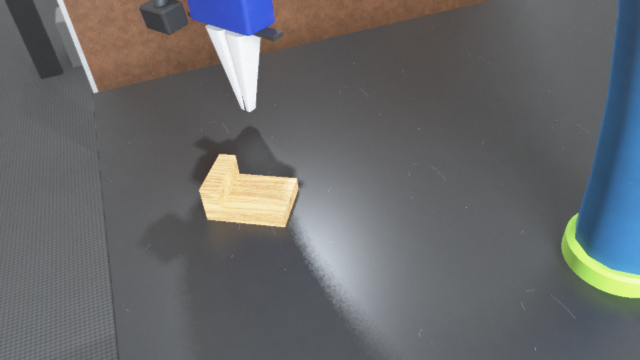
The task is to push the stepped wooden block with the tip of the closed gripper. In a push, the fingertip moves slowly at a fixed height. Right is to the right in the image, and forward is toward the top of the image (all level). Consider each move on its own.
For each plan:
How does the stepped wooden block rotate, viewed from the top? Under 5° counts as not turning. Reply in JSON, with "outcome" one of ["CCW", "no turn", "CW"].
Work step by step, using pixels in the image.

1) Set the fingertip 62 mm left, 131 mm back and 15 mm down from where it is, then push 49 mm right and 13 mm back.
Center of mass: (244, 194)
Path: (180, 189) to (224, 195)
The line of the push goes through the center of mass.
That leaves almost no lever to turn it.
Answer: {"outcome": "no turn"}

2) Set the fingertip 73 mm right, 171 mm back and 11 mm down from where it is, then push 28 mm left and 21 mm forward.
Center of mass: (244, 194)
Path: (304, 206) to (277, 193)
Looking along the push, its line passes 21 mm right of the center of mass.
Pushing on the right turns it counterclockwise.
Answer: {"outcome": "CCW"}

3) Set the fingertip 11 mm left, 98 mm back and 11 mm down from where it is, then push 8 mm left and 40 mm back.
Center of mass: (244, 194)
Path: (231, 165) to (218, 189)
Looking along the push, its line passes 30 mm right of the center of mass.
Pushing on the right turns it counterclockwise.
Answer: {"outcome": "CCW"}

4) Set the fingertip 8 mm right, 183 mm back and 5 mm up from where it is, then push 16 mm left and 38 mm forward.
Center of mass: (244, 194)
Path: (236, 206) to (224, 181)
Looking along the push, its line passes 15 mm left of the center of mass.
Pushing on the left turns it clockwise.
Answer: {"outcome": "CW"}

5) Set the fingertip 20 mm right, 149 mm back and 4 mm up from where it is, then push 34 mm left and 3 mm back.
Center of mass: (244, 194)
Path: (252, 183) to (218, 187)
The line of the push goes through the center of mass.
That leaves almost no lever to turn it.
Answer: {"outcome": "no turn"}
